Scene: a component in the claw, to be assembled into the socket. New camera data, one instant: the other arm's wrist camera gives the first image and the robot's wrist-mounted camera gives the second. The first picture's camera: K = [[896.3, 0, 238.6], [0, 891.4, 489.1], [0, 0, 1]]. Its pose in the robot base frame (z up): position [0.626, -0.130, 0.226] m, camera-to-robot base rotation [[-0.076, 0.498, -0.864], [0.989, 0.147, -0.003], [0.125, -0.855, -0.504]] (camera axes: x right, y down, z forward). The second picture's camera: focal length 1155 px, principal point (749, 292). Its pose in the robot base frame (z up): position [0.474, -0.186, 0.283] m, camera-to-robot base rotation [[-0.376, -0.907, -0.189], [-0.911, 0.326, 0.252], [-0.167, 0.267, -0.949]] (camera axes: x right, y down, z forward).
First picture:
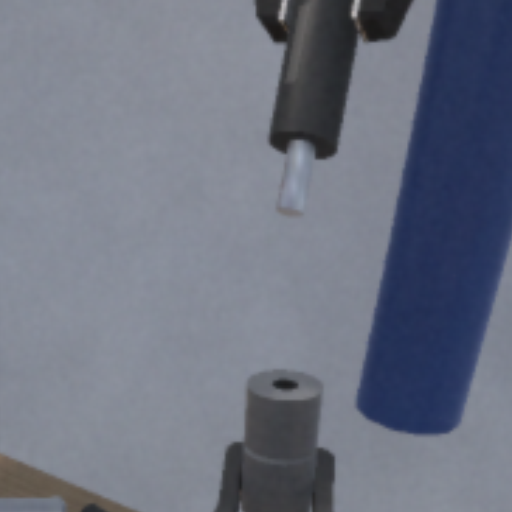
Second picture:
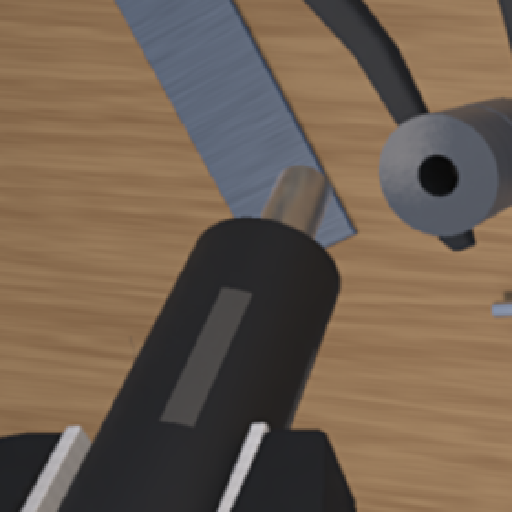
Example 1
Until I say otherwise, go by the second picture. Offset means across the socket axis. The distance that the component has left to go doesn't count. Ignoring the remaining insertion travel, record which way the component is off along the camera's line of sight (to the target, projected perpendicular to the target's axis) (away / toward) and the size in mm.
Toward, 1.1 mm

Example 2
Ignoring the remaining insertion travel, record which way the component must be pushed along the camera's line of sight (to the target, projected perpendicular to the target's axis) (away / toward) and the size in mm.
Away, 1.1 mm

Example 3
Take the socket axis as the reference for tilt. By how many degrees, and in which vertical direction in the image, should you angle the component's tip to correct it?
30° down
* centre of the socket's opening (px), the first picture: (285, 384)
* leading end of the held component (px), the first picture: (289, 212)
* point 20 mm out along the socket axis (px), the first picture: (293, 277)
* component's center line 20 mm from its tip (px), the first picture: (312, 90)
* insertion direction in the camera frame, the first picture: [-0.04, 0.86, 0.51]
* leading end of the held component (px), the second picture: (305, 185)
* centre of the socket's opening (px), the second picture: (438, 175)
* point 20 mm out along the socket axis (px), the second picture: (365, 204)
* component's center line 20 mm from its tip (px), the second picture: (232, 353)
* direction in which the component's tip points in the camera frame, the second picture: [-0.01, -0.69, 0.72]
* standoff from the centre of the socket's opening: 31.6 mm
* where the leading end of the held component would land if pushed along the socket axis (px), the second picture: (435, 144)
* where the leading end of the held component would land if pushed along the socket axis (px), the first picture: (277, 391)

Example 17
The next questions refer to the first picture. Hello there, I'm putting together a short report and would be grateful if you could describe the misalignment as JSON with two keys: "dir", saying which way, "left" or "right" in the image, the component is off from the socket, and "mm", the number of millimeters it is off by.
{"dir": "left", "mm": 1.3}

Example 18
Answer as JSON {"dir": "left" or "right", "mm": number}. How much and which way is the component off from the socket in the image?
{"dir": "left", "mm": 1.3}
